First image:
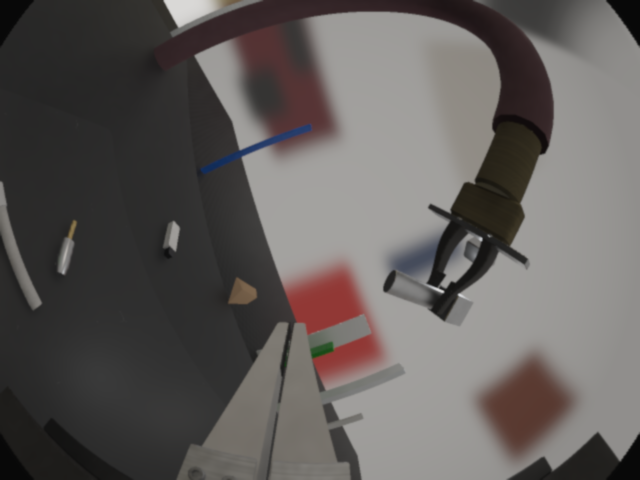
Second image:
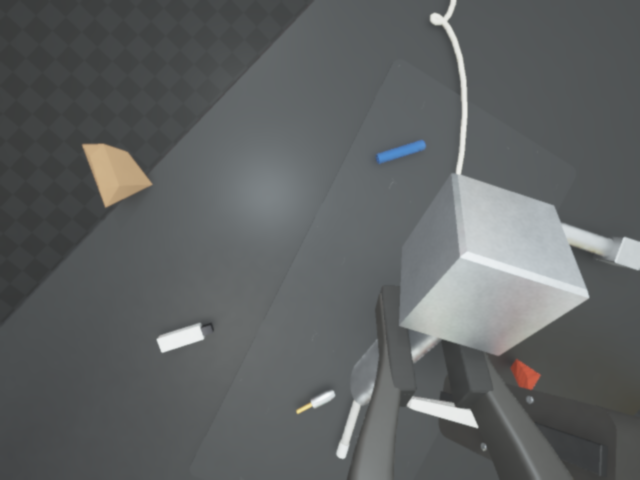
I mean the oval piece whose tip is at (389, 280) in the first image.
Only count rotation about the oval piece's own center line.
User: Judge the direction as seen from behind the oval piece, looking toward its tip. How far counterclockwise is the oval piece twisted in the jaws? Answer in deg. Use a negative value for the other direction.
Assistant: -9
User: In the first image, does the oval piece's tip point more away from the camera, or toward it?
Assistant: toward
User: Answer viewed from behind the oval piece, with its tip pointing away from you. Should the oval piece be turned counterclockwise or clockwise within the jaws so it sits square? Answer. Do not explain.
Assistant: counterclockwise
